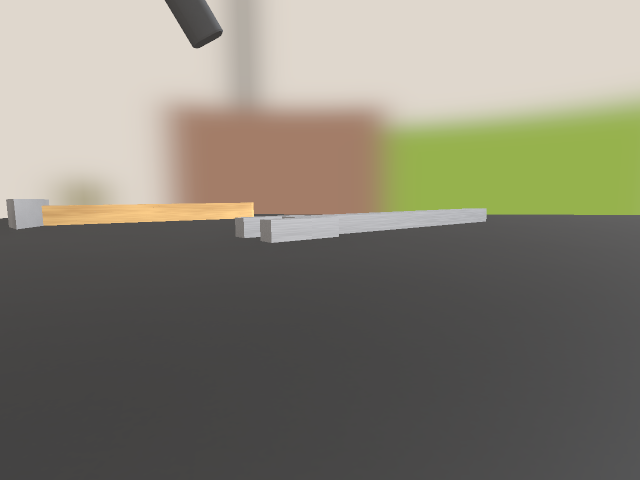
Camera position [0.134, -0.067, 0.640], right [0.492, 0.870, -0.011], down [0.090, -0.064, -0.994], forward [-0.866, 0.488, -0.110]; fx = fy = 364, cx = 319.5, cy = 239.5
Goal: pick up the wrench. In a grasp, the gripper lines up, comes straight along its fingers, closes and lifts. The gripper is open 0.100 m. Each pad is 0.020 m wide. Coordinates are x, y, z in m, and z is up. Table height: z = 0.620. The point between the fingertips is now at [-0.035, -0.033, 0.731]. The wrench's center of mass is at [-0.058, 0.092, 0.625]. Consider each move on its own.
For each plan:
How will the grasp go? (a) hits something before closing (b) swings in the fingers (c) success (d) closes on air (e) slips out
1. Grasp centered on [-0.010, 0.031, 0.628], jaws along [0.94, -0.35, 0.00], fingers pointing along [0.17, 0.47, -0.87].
a
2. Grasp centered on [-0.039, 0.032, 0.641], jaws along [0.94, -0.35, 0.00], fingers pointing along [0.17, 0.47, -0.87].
d
